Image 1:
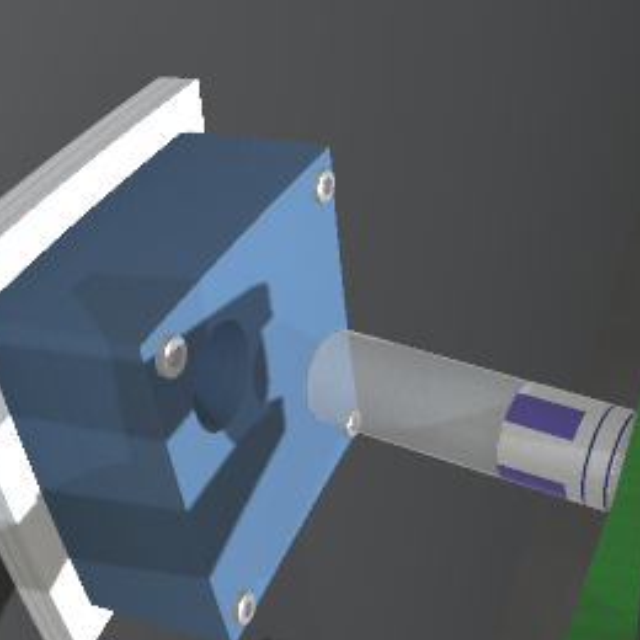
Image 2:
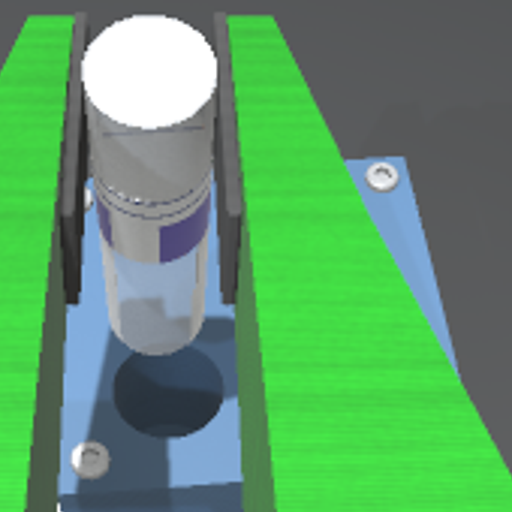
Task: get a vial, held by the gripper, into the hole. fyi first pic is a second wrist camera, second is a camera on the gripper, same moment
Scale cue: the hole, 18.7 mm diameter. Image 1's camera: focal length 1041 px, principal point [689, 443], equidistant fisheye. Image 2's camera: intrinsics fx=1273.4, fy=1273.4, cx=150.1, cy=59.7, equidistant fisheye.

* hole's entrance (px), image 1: [222, 376]
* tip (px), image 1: [327, 372]
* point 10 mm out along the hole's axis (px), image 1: [275, 386]
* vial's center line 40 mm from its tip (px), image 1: [554, 441]
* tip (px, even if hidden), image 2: [156, 313]
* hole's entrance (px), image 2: [168, 389]
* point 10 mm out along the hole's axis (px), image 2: [168, 359]
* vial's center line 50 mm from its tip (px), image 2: [151, 154]
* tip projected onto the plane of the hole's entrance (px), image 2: [157, 370]
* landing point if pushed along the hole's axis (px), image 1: [231, 355]
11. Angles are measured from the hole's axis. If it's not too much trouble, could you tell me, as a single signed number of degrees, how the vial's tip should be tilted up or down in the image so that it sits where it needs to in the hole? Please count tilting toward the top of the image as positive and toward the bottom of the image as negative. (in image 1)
-6°
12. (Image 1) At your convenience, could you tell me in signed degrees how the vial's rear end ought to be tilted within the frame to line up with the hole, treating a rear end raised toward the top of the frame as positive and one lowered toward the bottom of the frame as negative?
+6°
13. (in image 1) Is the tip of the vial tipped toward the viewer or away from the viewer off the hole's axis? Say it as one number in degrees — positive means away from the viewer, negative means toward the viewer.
8
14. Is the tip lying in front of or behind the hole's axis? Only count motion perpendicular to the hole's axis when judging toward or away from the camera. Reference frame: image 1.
behind
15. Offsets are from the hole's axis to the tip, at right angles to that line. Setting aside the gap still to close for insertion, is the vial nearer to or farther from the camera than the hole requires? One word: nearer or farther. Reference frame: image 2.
farther
